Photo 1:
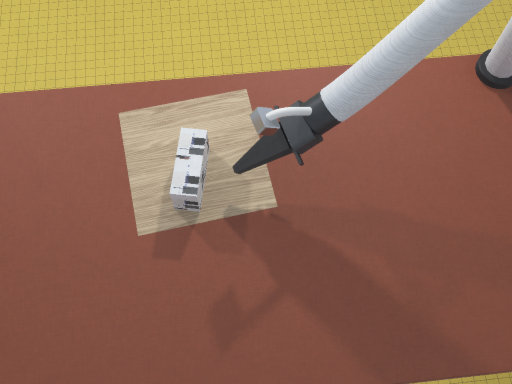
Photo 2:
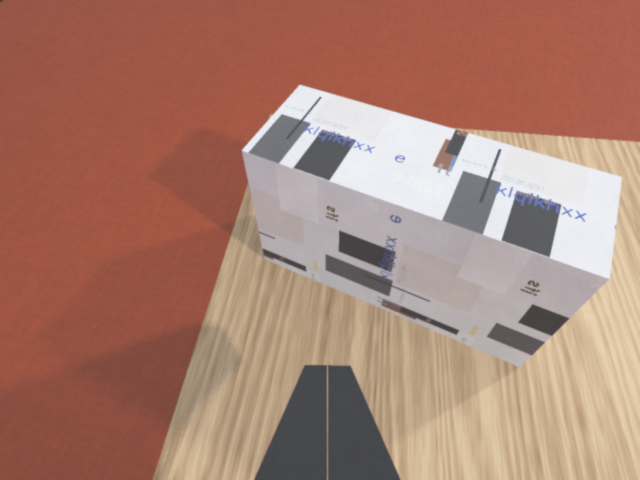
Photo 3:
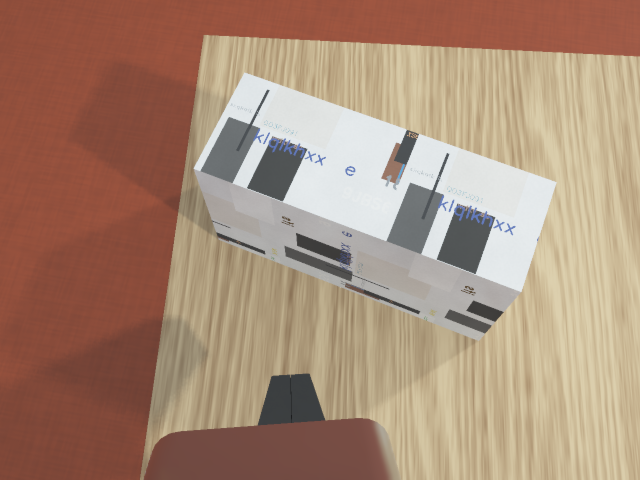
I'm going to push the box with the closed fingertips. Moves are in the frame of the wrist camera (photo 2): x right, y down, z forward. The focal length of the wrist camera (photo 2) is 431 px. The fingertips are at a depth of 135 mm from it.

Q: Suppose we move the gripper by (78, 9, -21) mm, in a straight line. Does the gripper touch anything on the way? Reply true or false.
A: false

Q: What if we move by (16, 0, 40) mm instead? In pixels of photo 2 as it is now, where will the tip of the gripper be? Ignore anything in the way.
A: (365, 349)

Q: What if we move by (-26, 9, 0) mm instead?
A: (243, 412)

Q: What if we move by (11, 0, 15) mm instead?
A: (357, 368)
